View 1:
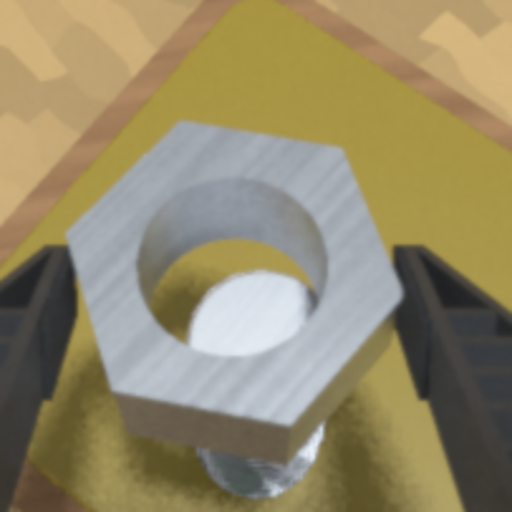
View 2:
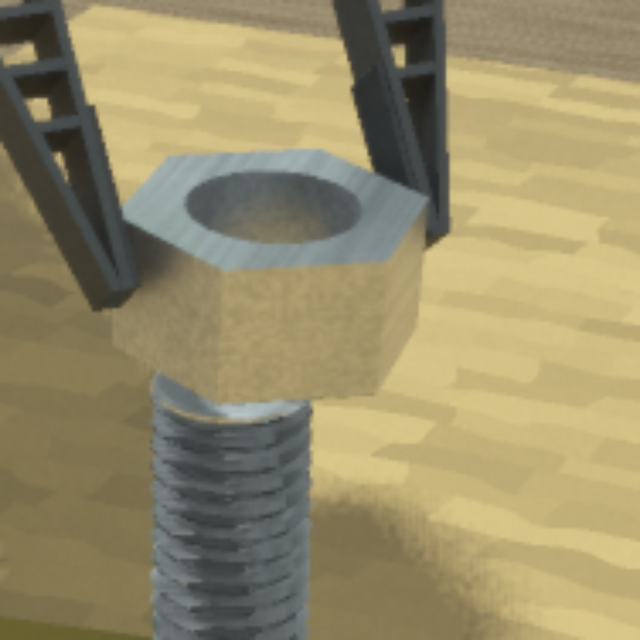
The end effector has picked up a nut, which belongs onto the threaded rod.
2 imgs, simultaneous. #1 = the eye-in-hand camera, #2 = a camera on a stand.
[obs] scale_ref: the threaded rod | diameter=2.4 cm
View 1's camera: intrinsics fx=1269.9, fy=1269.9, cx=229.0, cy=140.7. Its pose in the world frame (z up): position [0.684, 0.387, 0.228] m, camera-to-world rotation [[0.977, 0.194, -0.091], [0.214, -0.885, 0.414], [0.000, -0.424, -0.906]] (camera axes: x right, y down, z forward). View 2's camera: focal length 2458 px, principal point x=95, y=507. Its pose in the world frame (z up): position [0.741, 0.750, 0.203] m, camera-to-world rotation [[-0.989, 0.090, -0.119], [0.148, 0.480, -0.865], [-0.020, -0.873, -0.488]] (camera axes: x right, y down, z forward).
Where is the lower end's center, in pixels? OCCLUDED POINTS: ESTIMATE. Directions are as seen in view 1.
x=235, y=318
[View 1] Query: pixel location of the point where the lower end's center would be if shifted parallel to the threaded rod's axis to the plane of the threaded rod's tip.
x=234, y=331
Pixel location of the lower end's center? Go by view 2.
x=265, y=337
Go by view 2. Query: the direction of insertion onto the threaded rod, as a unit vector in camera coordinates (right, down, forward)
[0.02, 0.87, 0.49]
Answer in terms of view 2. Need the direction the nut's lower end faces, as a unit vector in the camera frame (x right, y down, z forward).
[-0.02, 0.85, 0.52]
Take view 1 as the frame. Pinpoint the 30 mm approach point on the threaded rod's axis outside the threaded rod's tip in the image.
x=270, y=276
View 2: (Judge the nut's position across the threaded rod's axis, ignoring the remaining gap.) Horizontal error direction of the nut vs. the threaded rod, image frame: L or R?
R
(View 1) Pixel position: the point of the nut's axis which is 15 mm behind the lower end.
x=233, y=279
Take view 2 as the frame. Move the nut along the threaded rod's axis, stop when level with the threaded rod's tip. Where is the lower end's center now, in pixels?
x=265, y=378
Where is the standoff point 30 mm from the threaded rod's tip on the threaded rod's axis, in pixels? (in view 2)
x=233, y=183
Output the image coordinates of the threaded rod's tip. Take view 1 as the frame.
x=264, y=343
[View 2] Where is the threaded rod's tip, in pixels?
x=232, y=378
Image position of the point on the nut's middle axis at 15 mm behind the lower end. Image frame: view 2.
x=271, y=241
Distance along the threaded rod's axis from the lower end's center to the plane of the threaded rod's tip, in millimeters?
6.6 mm
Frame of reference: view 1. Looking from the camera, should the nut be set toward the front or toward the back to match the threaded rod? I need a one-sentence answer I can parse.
It should be set toward the front.
